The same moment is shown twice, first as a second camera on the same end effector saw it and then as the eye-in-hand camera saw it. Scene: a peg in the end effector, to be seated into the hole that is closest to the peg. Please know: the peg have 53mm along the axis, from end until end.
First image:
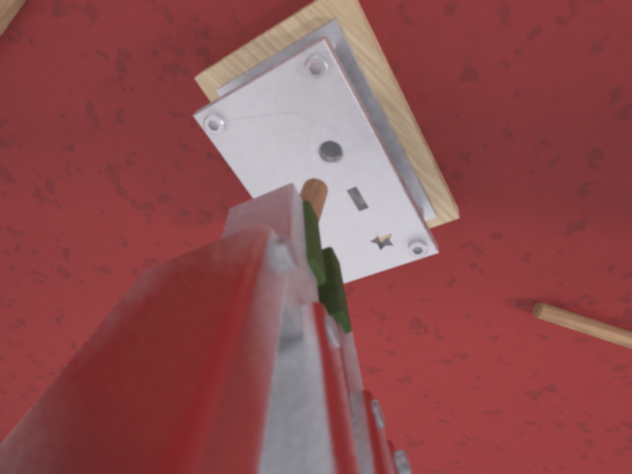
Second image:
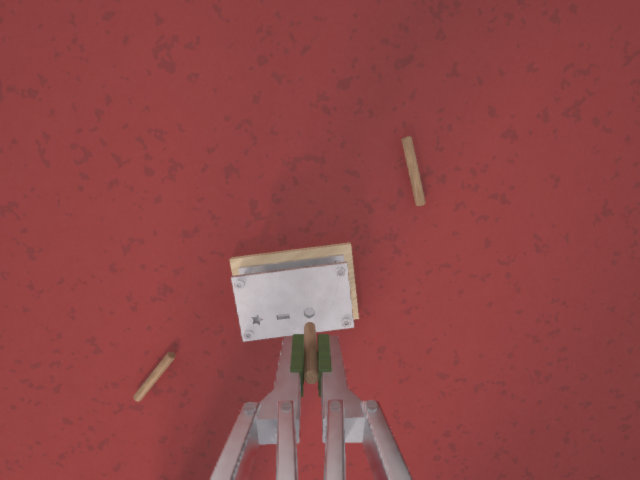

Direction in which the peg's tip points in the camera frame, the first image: [0.17, -0.57, 0.80]
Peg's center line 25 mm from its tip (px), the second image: (310, 347)
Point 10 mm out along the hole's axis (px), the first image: (325, 168)
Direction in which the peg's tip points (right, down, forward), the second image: [-0.05, -0.19, 0.98]
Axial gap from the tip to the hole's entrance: 21.9 mm
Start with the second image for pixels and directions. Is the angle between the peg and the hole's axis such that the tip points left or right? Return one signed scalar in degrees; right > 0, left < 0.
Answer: -1
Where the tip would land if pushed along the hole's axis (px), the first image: (327, 153)
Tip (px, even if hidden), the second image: (309, 326)
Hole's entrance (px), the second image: (309, 313)
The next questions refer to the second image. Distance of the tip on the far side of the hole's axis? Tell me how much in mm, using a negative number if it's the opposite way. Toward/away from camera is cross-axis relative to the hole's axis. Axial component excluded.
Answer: -0.9
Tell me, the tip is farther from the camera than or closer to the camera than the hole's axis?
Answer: Closer
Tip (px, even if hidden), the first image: (315, 188)
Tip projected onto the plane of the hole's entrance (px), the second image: (309, 312)
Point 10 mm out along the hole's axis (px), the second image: (309, 319)
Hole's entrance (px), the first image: (330, 153)
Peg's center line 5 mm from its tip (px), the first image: (312, 197)
